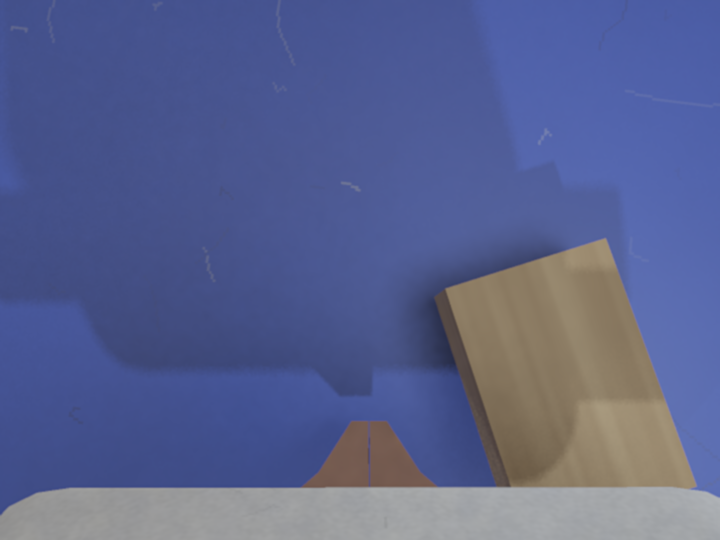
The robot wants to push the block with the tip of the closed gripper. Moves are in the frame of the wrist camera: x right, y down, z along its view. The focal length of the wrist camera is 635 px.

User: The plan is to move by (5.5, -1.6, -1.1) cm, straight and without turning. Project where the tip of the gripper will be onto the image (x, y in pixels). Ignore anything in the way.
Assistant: (680, 370)

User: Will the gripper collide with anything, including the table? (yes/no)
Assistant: yes

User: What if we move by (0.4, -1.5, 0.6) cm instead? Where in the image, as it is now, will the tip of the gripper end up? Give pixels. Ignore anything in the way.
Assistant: (386, 362)
